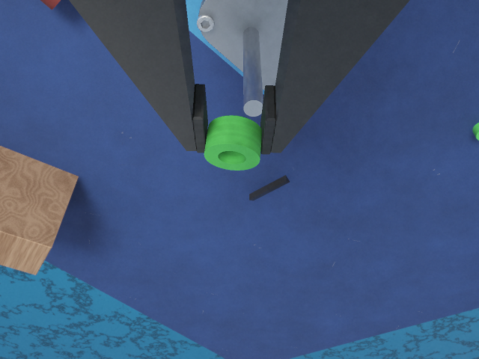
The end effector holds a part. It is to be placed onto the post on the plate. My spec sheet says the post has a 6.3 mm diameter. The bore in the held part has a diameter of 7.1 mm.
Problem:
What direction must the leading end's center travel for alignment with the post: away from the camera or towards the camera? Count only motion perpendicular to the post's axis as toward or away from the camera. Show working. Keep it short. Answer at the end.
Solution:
Leading end at [235, 129], post at [253, 108]
Gap along the axis ≈ 22.0 mm
Pushed straight on, it lands at [235, 82]
Its miss has a component of 26.0 px towards the camera
Scale that way ≈ 2.78 px/mm
Offset = 26.0 / 2.78 = 9.4 mm
Final answer: away

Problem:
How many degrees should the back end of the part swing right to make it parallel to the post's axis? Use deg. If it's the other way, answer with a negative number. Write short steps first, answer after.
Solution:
Leading end at [235, 129]
10 mm back along its center line: [231, 164]
If it were straight, that would be at [234, 156]
The difference has a component of 4.2 px left
At about 4.07 px/mm, that's 4.2 / 4.07 = 1.0 mm
Its back end leans asin(1.0 / 10) = 6° that way, so its leading end points right
Final answer: 6

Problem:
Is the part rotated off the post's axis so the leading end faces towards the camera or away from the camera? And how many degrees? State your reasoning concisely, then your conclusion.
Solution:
If it were straight, the part would be seen about 39° from end-on
It's seen about 59° from end-on
Its back end leans 59 - 39 = 20° away from the camera, so its leading end points towards the camera
Final answer: towards, 20°

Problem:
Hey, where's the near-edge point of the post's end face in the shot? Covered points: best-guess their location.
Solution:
[253, 100]

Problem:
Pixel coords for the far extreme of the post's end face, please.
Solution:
[253, 116]

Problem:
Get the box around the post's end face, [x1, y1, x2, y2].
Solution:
[243, 100, 263, 116]

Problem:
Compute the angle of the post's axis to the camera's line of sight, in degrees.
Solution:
36°

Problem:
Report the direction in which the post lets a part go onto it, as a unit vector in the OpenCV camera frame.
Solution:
[0.01, -0.71, 0.70]

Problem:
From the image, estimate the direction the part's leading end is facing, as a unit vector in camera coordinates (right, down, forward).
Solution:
[0.10, -0.90, 0.42]

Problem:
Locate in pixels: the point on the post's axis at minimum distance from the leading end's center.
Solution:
[255, 156]
